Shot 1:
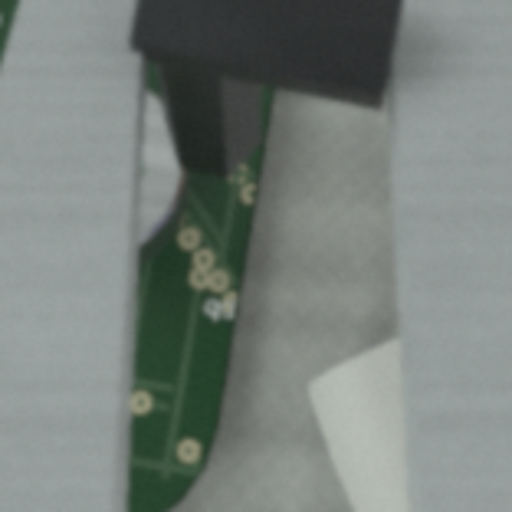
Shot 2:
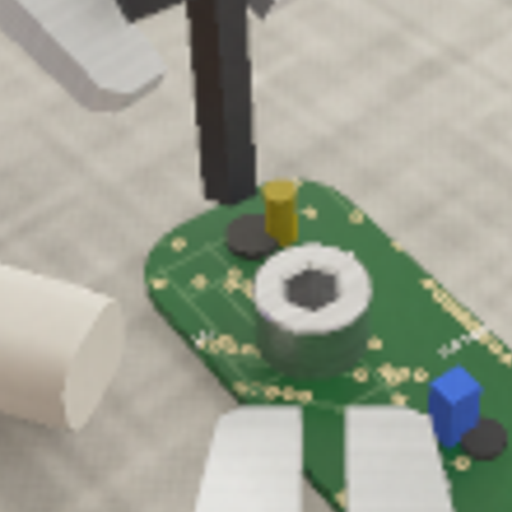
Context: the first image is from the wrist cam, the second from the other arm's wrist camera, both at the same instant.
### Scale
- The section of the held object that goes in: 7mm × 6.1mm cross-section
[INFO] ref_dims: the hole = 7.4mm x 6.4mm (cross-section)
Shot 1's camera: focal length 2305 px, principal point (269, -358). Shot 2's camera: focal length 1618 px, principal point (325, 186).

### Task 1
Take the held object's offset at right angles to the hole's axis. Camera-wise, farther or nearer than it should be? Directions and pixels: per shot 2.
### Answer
Nearer

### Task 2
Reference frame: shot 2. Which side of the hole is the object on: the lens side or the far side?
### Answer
the lens side

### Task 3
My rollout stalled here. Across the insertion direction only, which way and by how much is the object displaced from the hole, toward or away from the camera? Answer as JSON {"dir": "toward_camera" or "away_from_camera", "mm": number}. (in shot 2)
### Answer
{"dir": "toward_camera", "mm": 5.1}

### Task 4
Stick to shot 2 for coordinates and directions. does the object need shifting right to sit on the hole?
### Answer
yes
